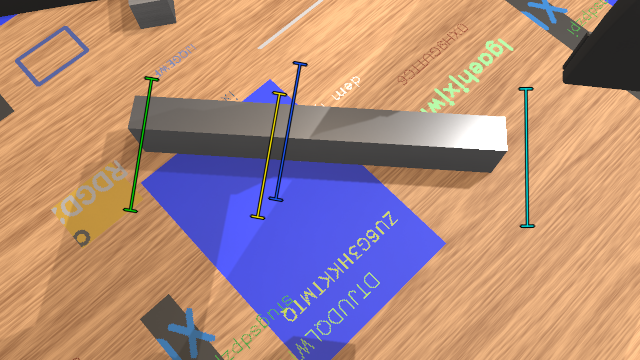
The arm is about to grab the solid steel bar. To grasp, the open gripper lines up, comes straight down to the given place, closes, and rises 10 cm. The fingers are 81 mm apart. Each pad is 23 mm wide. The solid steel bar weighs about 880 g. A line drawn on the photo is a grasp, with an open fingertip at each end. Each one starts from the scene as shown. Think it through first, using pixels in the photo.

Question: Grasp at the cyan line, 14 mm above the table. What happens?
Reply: Open fingertips: (527, 226) and (525, 88)
Way in: clear.
Between the pads: nothing. They close 3 mm to the side of it.
Answer: The fingers miss it, and close on air.

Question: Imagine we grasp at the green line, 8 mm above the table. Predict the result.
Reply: Open fingertips: (130, 210) and (151, 78)
Way in: clear.
The fingers overlap it by 21 mm from their tips.
Width at the pads: 19 mm
Once gripped, the pads press on it head-on.
Weight: about 880 g
Center of mass: (317, 135), 94 mm horizontally from the middle of where it's gripped
That's more twist than the pads can resist.
Answer: It swings in the fingers, since they grip too far from its center of mass.
